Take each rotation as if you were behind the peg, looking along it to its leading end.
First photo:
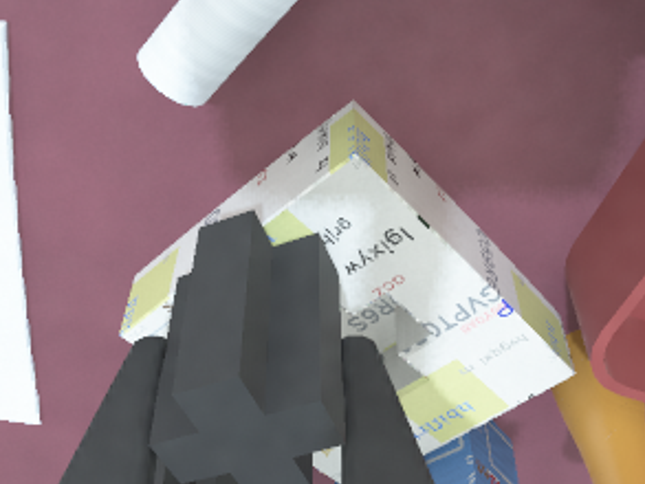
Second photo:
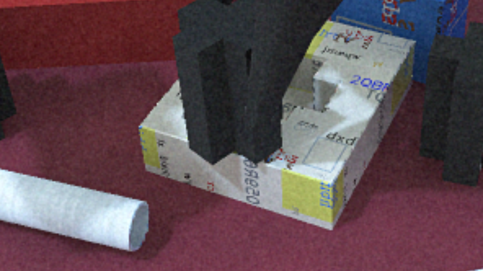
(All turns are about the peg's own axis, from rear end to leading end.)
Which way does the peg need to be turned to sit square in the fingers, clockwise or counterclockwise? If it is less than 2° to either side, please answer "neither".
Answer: clockwise

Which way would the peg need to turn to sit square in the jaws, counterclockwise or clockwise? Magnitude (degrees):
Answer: 20° clockwise
